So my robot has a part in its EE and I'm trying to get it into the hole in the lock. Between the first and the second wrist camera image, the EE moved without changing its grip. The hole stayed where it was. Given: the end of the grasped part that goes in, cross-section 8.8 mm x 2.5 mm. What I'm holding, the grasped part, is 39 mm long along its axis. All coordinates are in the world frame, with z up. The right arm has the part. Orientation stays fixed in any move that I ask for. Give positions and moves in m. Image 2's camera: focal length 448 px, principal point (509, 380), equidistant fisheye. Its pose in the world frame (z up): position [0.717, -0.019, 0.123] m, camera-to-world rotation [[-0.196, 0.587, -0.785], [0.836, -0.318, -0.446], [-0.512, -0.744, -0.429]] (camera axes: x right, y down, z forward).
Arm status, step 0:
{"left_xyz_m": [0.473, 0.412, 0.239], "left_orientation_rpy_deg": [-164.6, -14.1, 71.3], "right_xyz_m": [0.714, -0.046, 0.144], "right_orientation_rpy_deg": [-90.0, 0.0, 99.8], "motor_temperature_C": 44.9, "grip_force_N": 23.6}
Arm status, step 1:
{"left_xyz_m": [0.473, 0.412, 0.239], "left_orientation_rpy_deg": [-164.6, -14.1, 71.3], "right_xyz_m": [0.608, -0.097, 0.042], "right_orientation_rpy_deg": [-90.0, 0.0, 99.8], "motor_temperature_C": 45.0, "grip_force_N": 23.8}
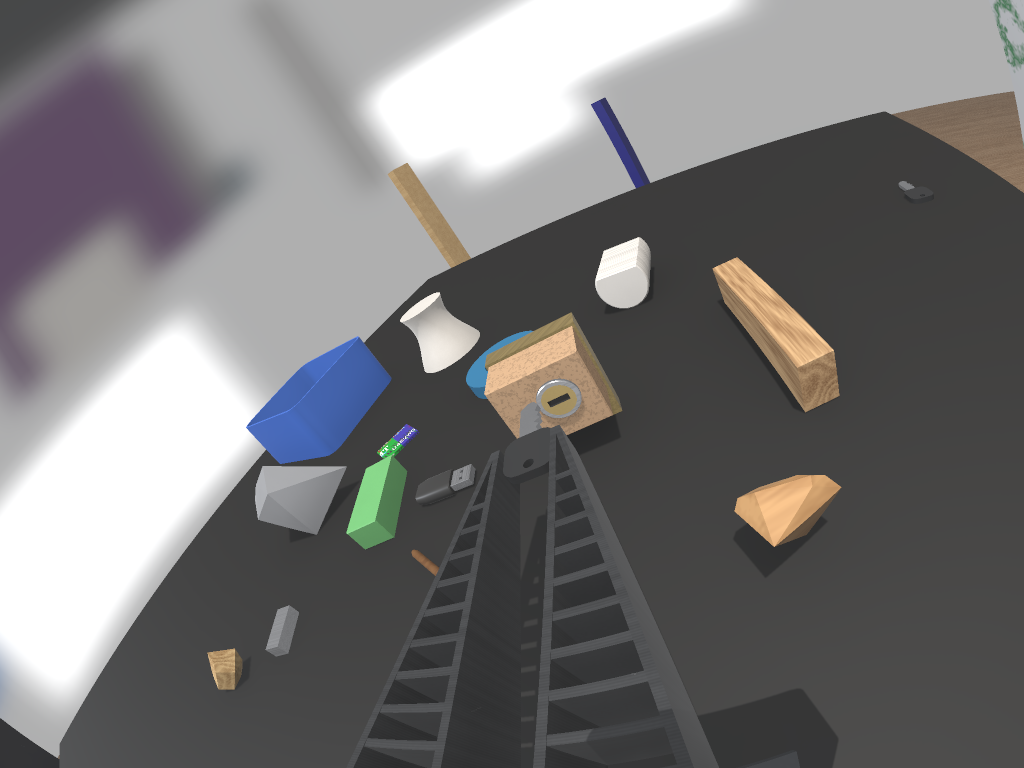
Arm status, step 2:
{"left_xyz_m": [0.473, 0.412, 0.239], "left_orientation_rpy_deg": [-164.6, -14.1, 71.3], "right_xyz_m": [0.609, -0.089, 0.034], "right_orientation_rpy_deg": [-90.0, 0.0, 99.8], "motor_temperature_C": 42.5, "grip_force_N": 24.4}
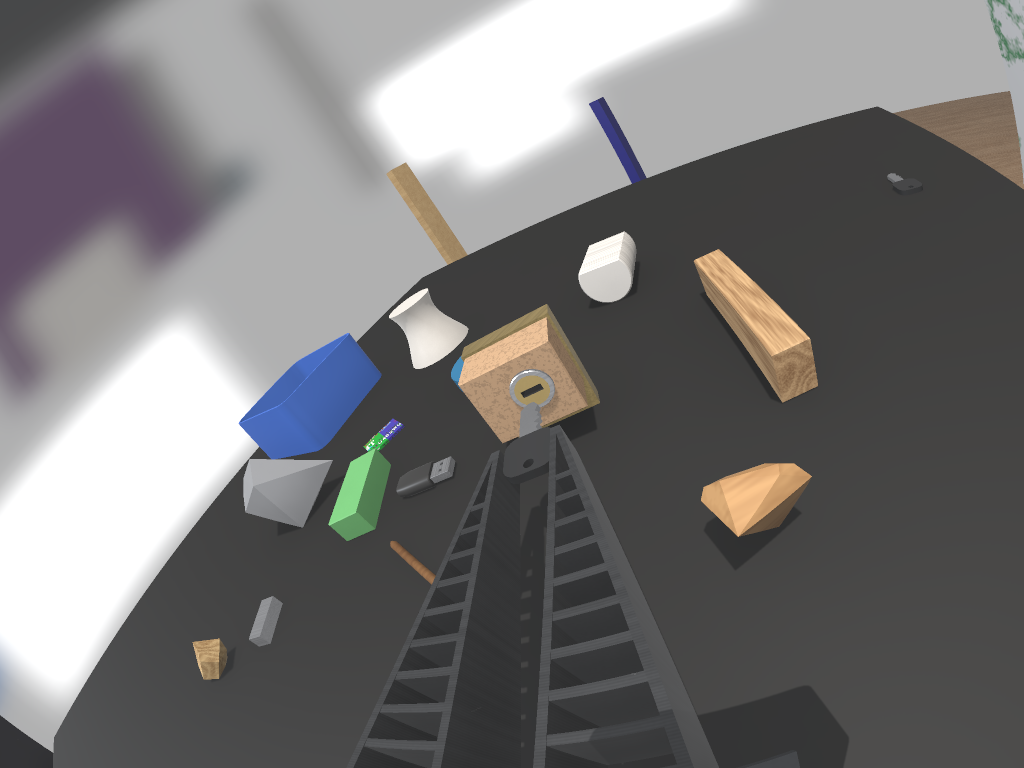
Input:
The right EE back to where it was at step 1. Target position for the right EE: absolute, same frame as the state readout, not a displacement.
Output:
[0.608, -0.097, 0.042]

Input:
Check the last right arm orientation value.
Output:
[-90.0, 0.0, 99.8]
